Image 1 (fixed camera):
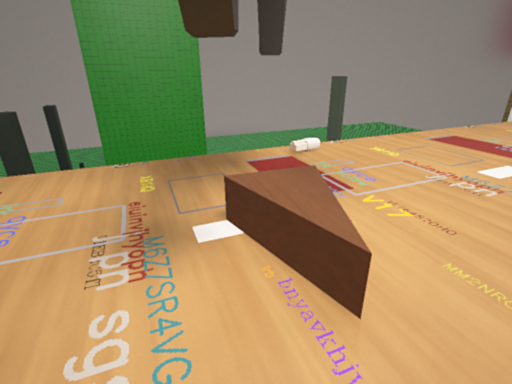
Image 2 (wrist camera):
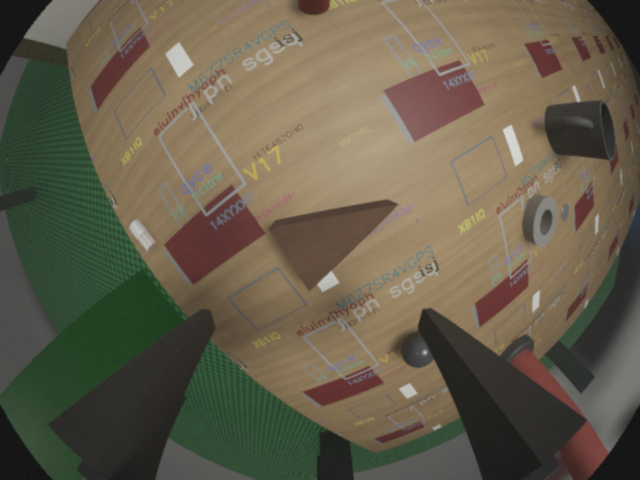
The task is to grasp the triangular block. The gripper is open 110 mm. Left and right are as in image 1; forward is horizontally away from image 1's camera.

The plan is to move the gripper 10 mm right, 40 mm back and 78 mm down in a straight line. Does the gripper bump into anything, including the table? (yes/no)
yes
